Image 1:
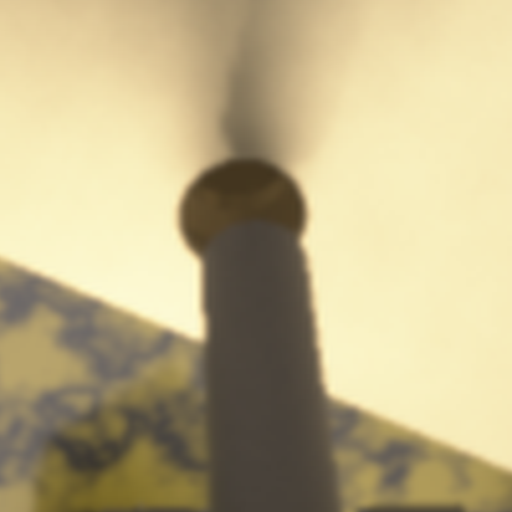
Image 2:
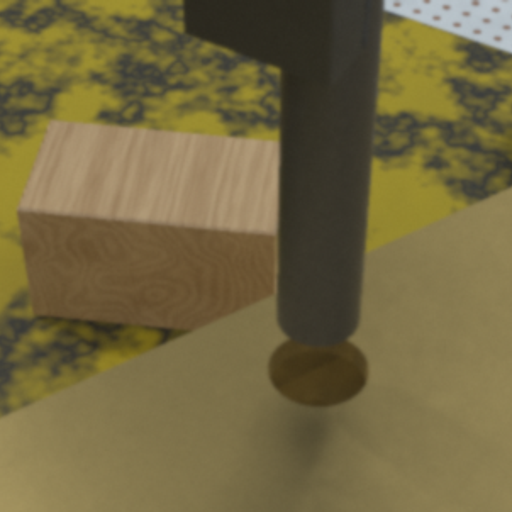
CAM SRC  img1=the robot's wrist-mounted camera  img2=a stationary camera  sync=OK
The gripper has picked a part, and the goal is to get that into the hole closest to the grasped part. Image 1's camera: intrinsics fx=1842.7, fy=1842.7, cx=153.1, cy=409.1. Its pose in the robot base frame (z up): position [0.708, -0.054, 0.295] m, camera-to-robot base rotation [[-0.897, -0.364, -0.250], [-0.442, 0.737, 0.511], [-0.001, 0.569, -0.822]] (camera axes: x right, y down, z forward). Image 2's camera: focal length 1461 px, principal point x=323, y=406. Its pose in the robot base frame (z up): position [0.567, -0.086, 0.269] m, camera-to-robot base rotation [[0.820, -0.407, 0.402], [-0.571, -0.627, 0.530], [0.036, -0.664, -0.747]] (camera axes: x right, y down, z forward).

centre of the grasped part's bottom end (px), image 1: x=254, y=269
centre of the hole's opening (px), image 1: x=242, y=217
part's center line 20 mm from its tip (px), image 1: x=263, y=372
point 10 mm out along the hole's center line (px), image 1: x=246, y=262
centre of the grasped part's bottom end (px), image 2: x=318, y=316
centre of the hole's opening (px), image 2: x=318, y=369
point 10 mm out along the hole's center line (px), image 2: x=320, y=321
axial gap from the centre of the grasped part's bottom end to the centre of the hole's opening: 12 mm
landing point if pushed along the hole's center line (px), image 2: x=315, y=372
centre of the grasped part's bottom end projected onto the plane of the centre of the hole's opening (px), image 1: x=250, y=217
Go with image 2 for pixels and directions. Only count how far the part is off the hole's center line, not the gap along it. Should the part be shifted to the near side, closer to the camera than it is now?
No
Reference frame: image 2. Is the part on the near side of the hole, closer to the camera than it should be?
Yes
